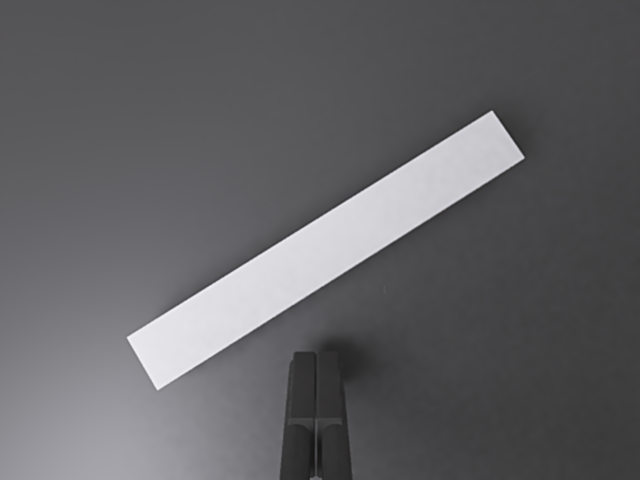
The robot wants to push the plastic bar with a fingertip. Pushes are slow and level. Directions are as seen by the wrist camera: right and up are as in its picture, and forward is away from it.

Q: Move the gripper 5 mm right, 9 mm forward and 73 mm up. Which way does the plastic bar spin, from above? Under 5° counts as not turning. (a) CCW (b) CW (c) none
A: b
